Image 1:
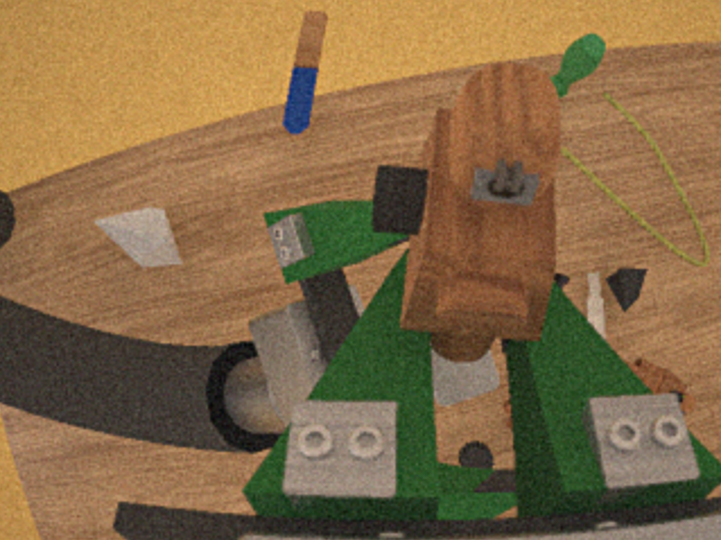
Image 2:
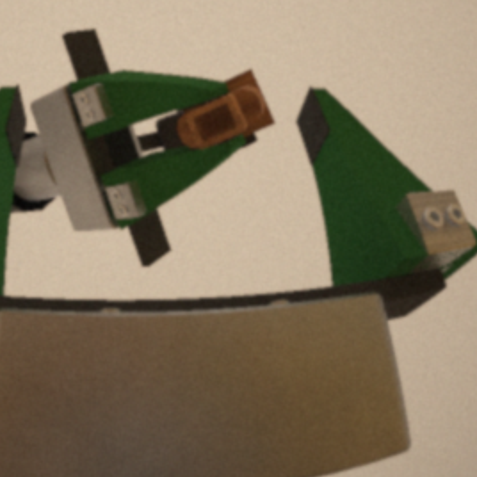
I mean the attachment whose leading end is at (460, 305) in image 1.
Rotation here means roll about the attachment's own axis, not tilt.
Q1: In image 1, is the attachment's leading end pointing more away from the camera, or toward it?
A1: Away

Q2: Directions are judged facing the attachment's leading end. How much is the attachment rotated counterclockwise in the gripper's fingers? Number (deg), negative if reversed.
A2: 5.8

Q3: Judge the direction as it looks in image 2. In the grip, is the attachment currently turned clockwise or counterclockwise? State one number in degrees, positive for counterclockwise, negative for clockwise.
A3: 5.8

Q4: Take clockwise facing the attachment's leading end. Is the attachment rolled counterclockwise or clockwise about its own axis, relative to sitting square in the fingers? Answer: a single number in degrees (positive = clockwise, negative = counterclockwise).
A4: -5.8

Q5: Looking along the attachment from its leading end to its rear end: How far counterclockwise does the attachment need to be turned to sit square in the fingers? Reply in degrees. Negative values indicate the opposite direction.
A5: -5.8
